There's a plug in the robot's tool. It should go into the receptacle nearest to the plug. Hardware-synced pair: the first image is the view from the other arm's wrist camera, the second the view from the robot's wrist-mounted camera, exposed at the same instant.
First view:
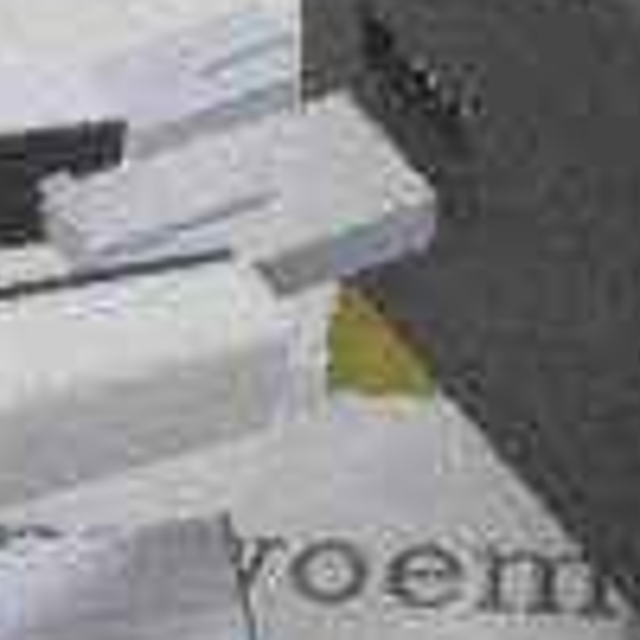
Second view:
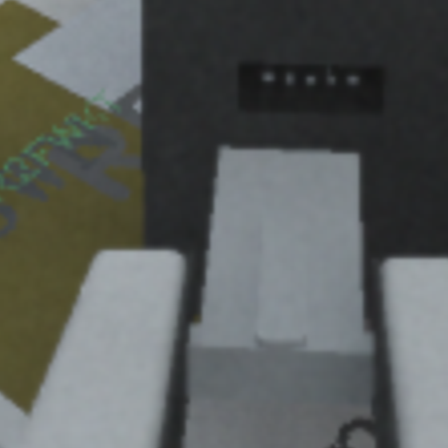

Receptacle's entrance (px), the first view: (413, 86)
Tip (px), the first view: (391, 165)
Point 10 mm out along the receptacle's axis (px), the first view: (284, 131)
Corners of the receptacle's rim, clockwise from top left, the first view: (362, 3), (468, 111), (465, 171), (361, 63)
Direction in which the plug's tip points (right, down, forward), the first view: [0.81, -0.34, 0.47]
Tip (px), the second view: (288, 169)
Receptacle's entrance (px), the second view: (310, 89)
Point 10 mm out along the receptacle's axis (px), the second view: (311, 163)
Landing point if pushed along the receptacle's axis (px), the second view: (288, 165)
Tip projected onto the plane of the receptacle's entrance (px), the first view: (396, 163)
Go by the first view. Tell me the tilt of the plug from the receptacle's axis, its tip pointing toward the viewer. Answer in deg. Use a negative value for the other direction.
+0.7
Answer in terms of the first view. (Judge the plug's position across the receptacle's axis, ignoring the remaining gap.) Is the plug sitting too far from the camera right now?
Yes
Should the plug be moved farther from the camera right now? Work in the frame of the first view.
No
